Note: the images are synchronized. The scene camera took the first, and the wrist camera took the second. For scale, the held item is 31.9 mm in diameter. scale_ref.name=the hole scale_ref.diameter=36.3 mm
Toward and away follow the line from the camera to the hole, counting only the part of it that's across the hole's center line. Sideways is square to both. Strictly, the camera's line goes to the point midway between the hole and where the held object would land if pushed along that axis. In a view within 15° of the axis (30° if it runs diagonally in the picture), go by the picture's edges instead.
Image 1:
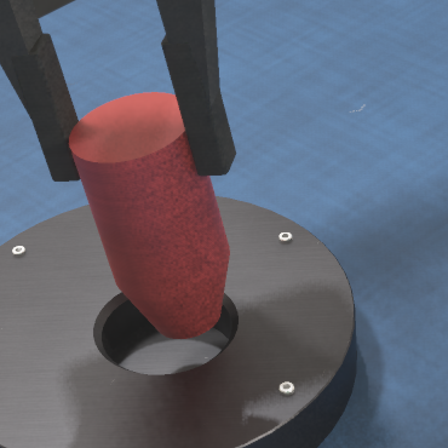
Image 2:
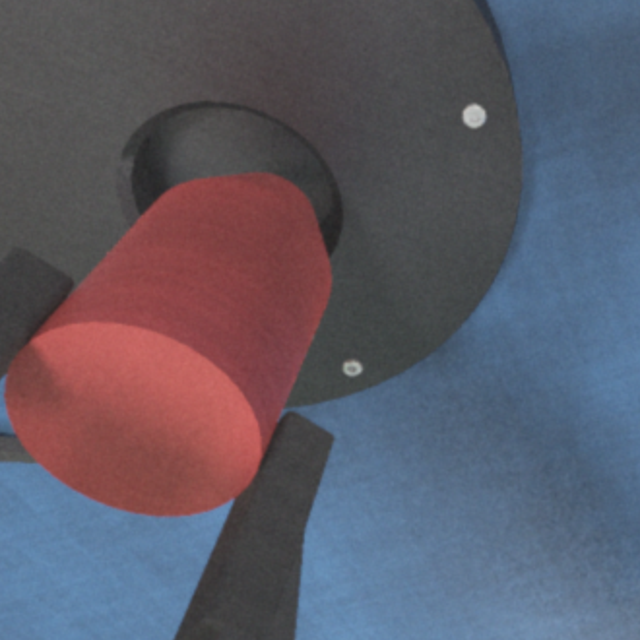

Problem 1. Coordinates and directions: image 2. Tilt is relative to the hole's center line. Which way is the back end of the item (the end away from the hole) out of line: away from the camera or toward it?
Toward it
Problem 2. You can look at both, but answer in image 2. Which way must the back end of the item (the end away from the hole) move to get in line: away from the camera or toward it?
Away from the camera
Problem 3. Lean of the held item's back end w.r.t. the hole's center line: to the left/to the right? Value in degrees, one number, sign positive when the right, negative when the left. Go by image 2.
-8
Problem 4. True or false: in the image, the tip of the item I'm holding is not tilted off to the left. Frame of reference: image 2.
True
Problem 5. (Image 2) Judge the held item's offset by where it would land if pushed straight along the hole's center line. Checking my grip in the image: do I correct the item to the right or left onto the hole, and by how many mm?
Left, 6.4 mm
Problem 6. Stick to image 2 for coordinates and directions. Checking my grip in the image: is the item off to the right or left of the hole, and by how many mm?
Right, 6.4 mm
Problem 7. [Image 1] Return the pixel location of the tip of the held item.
(188, 317)
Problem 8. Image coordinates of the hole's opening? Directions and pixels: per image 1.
(165, 324)
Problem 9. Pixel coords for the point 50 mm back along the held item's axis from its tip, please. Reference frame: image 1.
(142, 167)
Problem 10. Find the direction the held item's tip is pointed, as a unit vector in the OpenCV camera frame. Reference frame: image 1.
[0.24, 0.79, 0.57]
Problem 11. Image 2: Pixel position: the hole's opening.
(232, 205)
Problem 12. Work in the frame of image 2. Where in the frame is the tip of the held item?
(267, 218)
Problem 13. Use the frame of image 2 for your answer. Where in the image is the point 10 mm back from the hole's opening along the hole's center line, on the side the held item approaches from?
(222, 233)
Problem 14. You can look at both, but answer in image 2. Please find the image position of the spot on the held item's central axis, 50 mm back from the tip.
(171, 371)
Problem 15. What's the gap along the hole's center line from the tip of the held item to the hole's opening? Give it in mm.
1.4 mm
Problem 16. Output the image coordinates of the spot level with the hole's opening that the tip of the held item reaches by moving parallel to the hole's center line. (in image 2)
(268, 214)
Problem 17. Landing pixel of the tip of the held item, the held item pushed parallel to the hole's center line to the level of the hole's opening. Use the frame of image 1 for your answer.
(188, 321)
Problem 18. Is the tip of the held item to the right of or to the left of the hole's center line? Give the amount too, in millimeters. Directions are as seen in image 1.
right, 6.4 mm
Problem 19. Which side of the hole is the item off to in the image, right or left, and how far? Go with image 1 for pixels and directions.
Right, 6.4 mm
